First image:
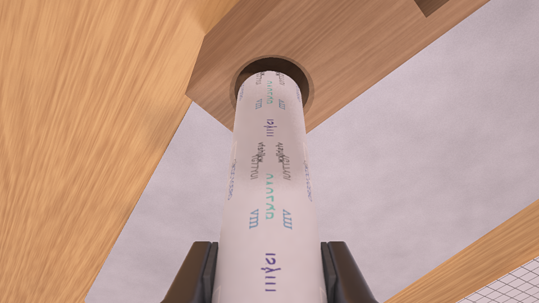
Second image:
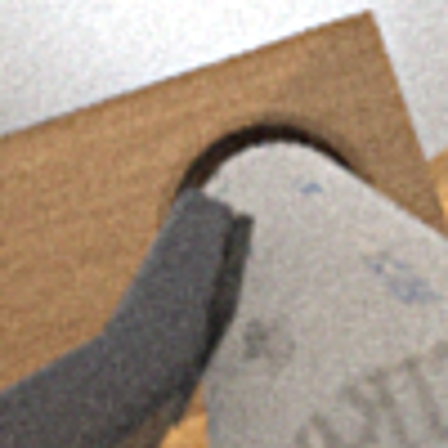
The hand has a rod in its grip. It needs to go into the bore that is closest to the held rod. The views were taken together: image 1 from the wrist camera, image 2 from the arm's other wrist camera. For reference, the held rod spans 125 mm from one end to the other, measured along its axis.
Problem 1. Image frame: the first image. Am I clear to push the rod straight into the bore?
Yes. It's lined up and straight, so slide it straight in.
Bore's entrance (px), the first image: [271, 94]
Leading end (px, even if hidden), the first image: [269, 97]
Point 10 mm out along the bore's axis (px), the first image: [272, 107]
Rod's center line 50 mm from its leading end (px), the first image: [269, 181]
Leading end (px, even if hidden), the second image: [277, 226]
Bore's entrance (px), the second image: [270, 222]
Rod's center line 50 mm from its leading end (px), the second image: [315, 292]
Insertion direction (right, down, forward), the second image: [-0.16, 0.05, 0.99]
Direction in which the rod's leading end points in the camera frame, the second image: [-0.16, 0.05, 0.99]
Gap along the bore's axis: 2 mm
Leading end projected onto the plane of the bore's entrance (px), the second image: [276, 224]
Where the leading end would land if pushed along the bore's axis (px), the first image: [269, 94]
